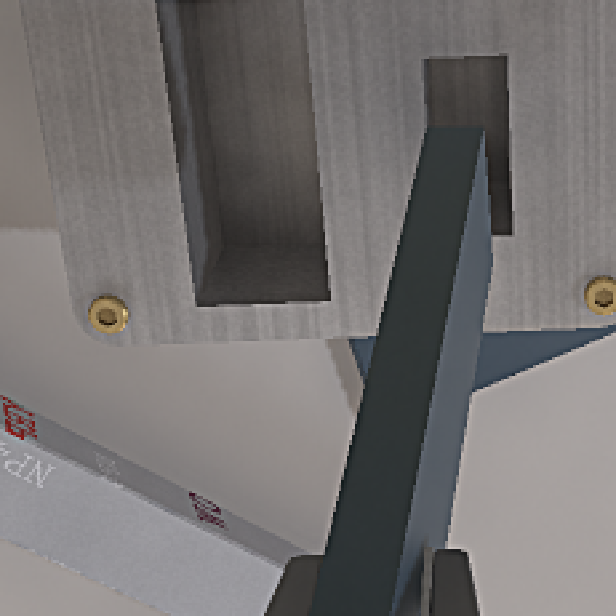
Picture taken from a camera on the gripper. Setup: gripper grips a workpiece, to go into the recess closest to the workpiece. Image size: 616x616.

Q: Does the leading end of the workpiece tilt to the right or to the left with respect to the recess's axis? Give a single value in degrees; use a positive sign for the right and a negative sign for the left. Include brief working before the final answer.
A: Leading end at (461, 196)
50 mm back along its center line: (404, 484)
If it were straight, that would be at (457, 347)
The difference has a component of 52.5 px to the left
At about 9.75 px/mm, that's 52.5 / 9.75 = 5.4 mm
Its tail end leans asin(5.4 / 50) = 6° that way, so its leading end points to the right
So: 6

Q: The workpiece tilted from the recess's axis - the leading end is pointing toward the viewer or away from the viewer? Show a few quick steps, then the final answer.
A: If it were straight, the workpiece would be seen about 17° from end-on
It's seen about 38° from end-on
Its tail end leans 38 - 17 = 21° away from the viewer, so its leading end points toward the viewer
So: toward

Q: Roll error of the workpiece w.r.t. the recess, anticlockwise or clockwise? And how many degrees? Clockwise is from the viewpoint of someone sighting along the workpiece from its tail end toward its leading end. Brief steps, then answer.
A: Across its leading end, its midline runs from (433, 195) to (488, 197)
Matched to the recess, that would run from (433, 195) to (488, 197)
So it's rolled about 0°
So: 0°

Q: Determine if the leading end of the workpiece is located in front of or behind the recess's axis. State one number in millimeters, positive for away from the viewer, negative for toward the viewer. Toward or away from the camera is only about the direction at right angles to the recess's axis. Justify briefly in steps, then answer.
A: Leading end at (461, 196), recess at (468, 149)
Gap along the axis ≈ 22.5 mm
Pushed straight in, it lands at (462, 149)
Its miss has a component of 0.3 px away from the viewer
Scale that way ≈ 6.79 px/mm
Offset = 0.3 / 6.79 = 0.0 mm
So: 0.0

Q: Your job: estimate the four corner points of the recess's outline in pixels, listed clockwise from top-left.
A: (422, 58), (507, 55), (513, 235), (432, 238)

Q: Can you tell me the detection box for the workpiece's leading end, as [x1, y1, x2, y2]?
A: [426, 125, 493, 262]

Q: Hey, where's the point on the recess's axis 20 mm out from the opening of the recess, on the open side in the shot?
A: (468, 190)

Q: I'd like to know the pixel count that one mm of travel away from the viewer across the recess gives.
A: 6.8
